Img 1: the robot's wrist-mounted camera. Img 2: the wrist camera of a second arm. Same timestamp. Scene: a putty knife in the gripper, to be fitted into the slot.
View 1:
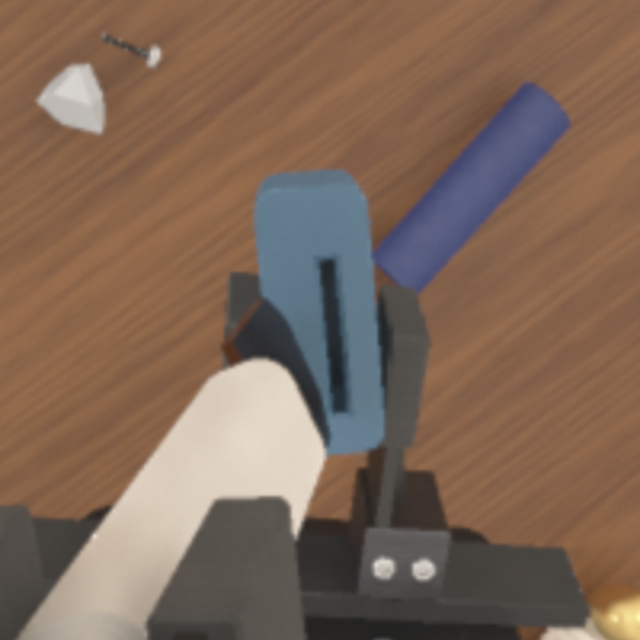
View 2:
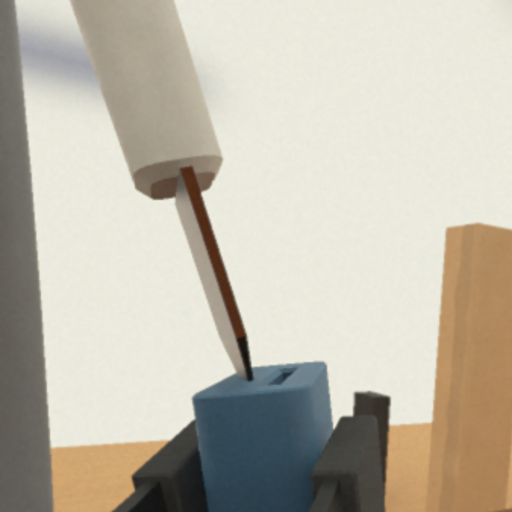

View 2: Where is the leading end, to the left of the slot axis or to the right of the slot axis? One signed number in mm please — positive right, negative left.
-6.2
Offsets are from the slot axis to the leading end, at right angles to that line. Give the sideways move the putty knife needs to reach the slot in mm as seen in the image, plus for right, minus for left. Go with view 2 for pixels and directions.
+6.2 mm
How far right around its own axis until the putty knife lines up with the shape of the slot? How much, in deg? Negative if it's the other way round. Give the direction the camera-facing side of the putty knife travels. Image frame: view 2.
-19
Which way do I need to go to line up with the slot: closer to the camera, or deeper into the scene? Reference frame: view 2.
Deeper into the scene.
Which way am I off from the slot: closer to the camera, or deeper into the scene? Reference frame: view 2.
Closer to the camera.
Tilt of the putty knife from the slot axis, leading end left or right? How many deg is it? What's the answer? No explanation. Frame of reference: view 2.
10 deg right
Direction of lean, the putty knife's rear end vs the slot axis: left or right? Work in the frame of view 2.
Left
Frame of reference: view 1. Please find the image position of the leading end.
[301, 356]
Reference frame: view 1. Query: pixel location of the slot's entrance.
[333, 339]
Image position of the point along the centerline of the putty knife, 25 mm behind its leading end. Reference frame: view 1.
[276, 402]
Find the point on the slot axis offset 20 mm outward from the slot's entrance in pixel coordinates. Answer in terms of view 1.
[339, 366]
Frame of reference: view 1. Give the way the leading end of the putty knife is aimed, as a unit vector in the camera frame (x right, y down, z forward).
[0.09, -0.38, 0.92]
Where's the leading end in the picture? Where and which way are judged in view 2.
[245, 378]
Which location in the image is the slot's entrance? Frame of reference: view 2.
[279, 375]
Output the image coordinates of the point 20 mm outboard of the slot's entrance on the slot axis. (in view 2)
[266, 268]
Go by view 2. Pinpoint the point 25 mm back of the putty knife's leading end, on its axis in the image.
[200, 242]
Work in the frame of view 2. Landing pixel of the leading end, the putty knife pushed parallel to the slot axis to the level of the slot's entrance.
[245, 379]
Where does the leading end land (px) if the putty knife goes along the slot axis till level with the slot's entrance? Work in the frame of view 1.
[301, 356]
